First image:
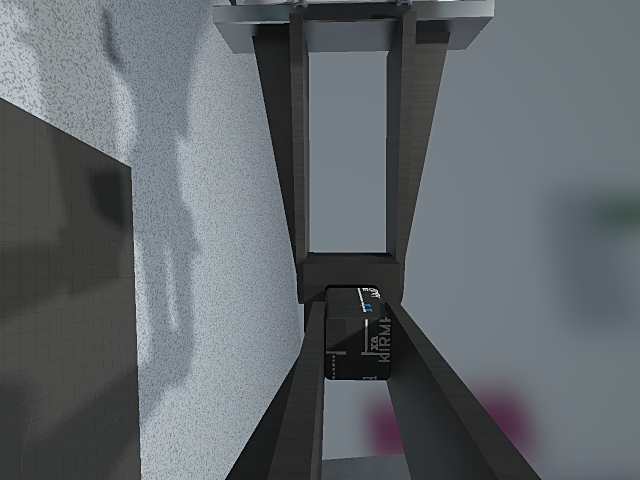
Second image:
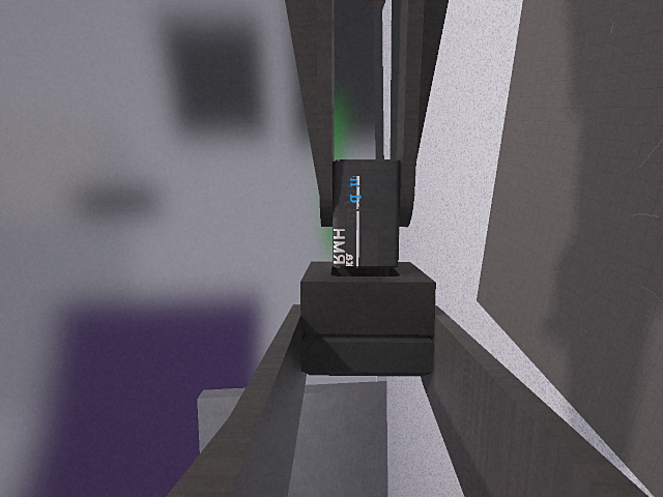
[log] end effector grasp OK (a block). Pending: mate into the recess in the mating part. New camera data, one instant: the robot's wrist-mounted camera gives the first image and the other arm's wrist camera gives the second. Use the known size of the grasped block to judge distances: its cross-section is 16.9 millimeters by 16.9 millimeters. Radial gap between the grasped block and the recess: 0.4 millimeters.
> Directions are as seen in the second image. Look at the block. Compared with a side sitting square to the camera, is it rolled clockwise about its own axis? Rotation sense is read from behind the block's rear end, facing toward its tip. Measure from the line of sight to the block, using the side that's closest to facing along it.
no
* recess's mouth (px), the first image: (351, 310)
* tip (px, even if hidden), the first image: (351, 312)
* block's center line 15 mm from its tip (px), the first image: (354, 330)
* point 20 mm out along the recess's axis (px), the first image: (355, 335)
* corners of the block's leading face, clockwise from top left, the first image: (327, 288), (376, 289), (375, 336), (327, 335)
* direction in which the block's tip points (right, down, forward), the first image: [0.03, -0.14, 0.99]
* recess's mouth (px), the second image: (363, 270)
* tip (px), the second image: (363, 262)
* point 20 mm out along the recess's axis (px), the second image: (364, 197)
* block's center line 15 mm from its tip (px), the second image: (364, 208)
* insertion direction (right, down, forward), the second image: [0.00, 0.99, 0.12]
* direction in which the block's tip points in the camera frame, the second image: [0.00, 0.99, 0.12]
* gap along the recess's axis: 0.0021 m
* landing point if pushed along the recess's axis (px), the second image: (363, 270)
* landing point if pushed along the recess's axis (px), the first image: (351, 310)
